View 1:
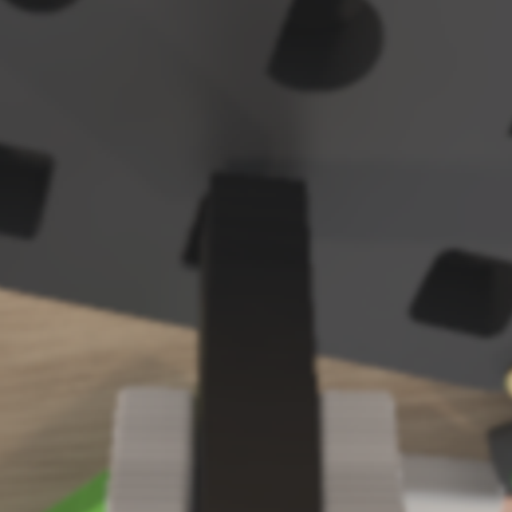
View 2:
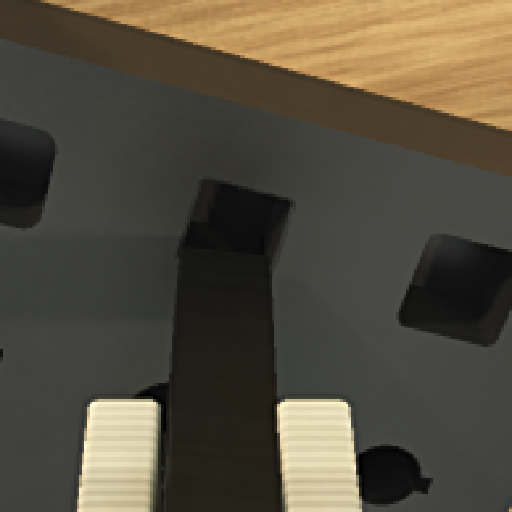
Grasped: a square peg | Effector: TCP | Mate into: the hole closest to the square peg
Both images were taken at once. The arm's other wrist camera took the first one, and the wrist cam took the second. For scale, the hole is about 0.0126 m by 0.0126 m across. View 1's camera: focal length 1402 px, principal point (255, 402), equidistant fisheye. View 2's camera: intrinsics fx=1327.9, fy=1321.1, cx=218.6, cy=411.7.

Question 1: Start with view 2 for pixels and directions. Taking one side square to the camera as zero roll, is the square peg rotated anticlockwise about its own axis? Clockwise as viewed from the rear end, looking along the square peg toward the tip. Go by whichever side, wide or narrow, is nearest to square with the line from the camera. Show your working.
Across its tip, its midline runs from (176, 286) to (265, 295)
Square to the camera, that would run from (176, 290) to (265, 291)
So it's rolled about 6° clockwise
=> No

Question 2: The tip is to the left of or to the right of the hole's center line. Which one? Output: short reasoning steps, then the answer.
Tip at (221, 290), hole at (235, 232)
Gap along the axis ≈ 3.1 mm
Pushed straight in, it lands at (221, 280)
Its miss has a component of 14.6 px to the left
Scale that way ≈ 7.25 px/mm
Offset = 14.6 / 7.25 = 2.0 mm
=> Left

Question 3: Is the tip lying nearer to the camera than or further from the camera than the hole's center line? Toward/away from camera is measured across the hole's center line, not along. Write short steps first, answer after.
View 2: tip at (221, 290), hole at (235, 232)
View 1: tip at (253, 214), hole at (238, 241)
Let g be the gap along the axis, d the offset away from view 2's camera, and s the offset to the right in view 2
s ≈ -2.0 mm
In view 2 it looks 7.9 mm out along the axis: 0.43 g + 0.9 d + 0.01 s = 7.9
In view 1 it looks -3.5 mm out along the axis: 0.66 g - 0.75 d + 0.02 s = -3.5
Solving: g = 3.1 mm, d = 7.3 mm
=> Further

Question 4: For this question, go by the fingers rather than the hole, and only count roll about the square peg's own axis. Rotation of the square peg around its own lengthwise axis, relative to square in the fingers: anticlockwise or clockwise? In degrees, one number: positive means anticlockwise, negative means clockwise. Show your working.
Across its tip, its midline runs from (176, 286) to (265, 295)
Square in the fingers, that would run from (176, 290) to (265, 291)
So it's rolled about 6° clockwise
=> -6

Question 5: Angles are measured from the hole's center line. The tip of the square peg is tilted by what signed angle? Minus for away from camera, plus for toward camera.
+2°

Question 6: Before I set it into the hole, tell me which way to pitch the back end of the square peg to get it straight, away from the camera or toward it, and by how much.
Toward the camera by 2°

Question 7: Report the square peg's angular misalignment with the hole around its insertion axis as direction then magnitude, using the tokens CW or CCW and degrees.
CCW 10
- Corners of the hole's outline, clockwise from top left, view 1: (204, 195), (298, 217), (270, 284), (180, 265)
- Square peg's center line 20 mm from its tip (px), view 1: (254, 320)
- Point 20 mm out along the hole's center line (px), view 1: (236, 350)
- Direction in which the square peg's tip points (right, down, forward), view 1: [-0.01, -0.72, 0.69]
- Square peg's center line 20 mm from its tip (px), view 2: (220, 370)
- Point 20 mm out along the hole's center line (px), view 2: (236, 302)
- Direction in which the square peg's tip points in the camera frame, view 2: [0.01, -0.58, 0.82]
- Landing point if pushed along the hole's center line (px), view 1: (253, 198)
